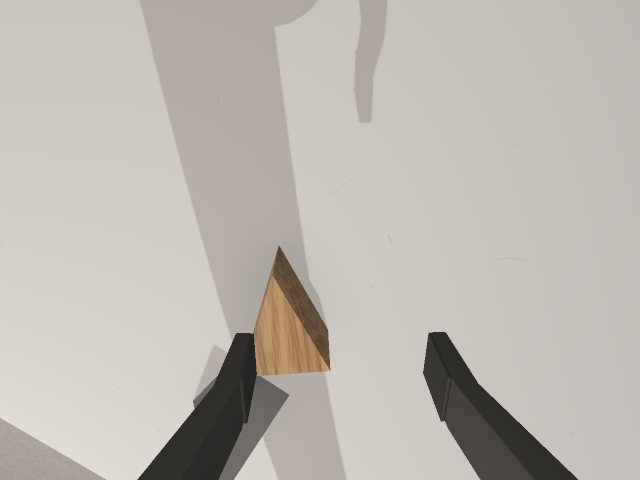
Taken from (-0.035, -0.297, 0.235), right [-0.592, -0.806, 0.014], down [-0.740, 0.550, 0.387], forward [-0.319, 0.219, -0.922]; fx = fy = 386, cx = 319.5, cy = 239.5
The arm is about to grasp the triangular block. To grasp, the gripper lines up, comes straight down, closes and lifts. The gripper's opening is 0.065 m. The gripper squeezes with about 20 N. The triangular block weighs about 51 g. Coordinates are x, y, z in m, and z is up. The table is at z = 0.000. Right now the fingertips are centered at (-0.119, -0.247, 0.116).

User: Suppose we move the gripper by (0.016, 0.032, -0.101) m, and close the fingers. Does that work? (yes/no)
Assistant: yes
